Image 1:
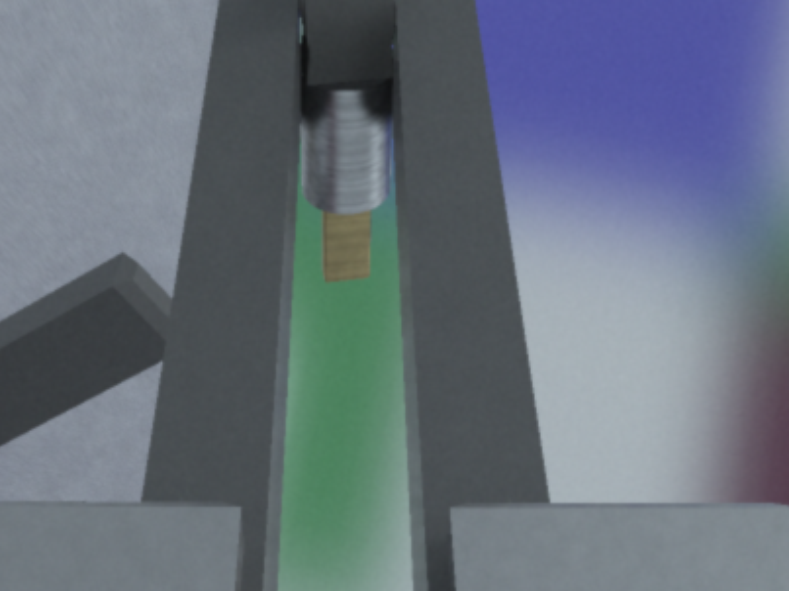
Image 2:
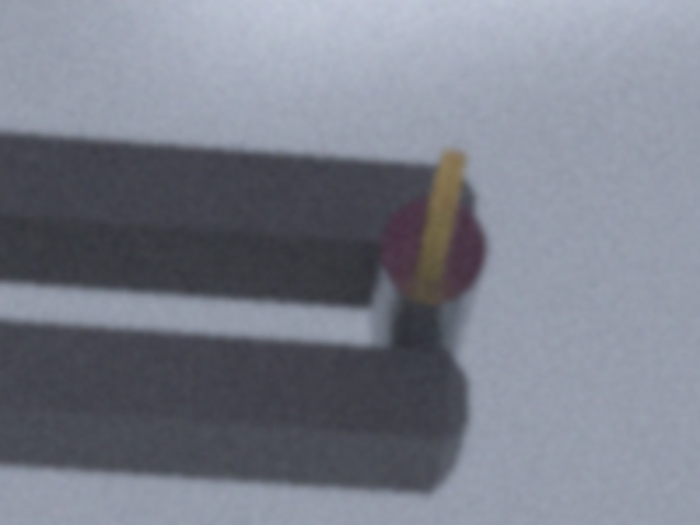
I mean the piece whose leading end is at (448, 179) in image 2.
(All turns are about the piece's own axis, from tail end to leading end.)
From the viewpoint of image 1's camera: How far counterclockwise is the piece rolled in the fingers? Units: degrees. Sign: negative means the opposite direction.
9
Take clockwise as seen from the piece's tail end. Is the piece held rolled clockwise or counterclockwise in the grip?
Counterclockwise
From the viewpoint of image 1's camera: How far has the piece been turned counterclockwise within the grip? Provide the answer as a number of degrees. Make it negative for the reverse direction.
9
